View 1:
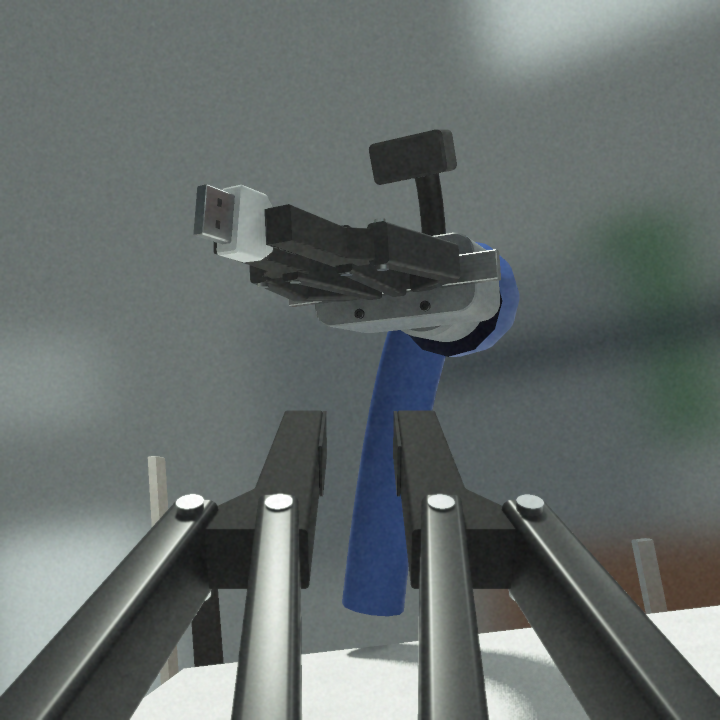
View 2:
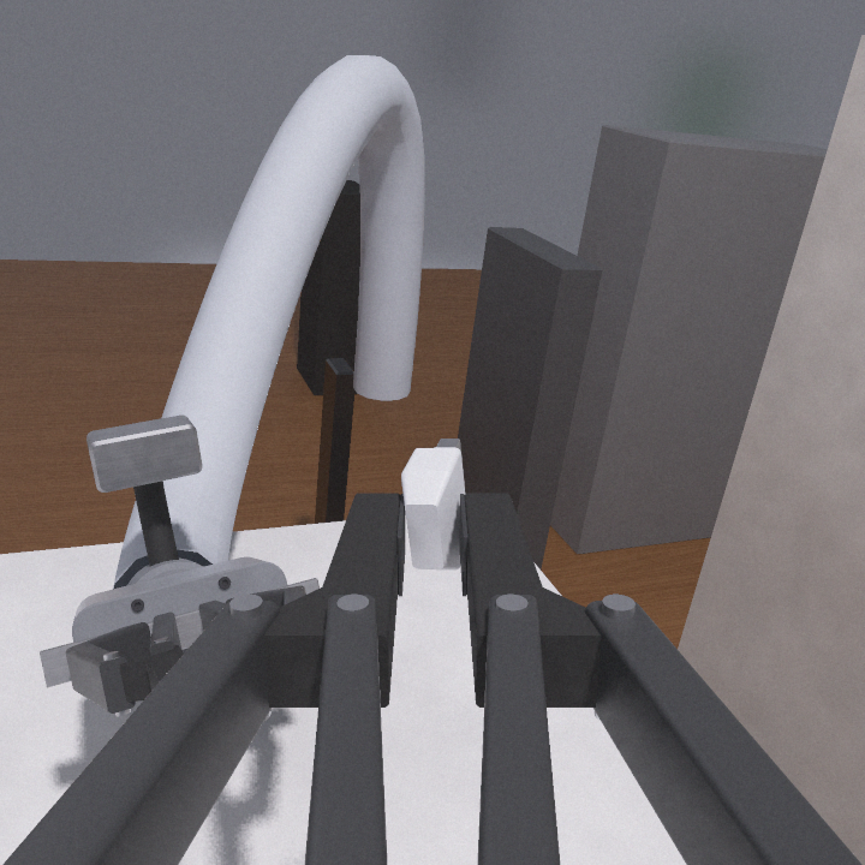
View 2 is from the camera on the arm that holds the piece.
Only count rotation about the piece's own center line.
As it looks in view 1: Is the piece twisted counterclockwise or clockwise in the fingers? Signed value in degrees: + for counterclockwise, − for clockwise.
-6
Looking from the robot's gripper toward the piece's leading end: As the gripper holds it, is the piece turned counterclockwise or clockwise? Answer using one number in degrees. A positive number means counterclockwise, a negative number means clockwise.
6
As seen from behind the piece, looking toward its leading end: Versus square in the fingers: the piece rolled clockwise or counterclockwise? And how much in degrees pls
6° counterclockwise
